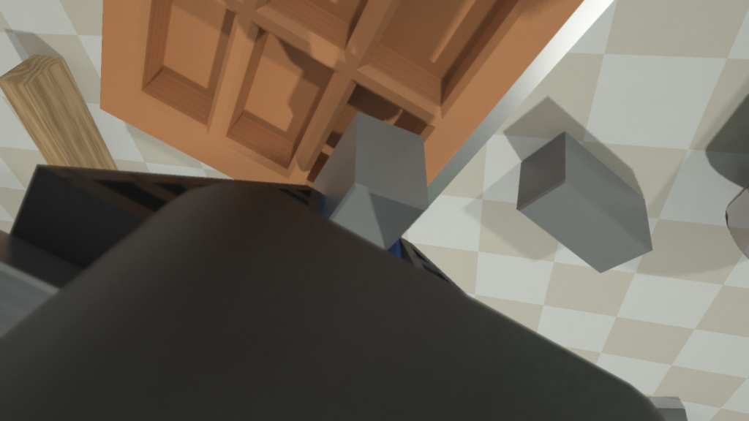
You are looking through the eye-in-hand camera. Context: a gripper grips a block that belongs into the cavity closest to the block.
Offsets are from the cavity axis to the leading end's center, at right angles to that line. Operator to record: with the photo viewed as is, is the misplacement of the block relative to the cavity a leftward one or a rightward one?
Rightward
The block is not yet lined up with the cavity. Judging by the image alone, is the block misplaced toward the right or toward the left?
Toward the right
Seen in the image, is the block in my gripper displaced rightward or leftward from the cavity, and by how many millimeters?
Rightward, 1 mm
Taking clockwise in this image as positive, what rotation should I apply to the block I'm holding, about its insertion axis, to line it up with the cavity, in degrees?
-2°
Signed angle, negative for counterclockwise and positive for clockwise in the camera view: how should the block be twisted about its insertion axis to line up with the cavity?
-2°
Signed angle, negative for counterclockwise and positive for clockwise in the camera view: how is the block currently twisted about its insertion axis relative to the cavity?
2°
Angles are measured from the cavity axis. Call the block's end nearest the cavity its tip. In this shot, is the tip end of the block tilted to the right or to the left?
It's tilted to the left.
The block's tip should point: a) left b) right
b
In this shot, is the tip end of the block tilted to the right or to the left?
It's tilted to the left.
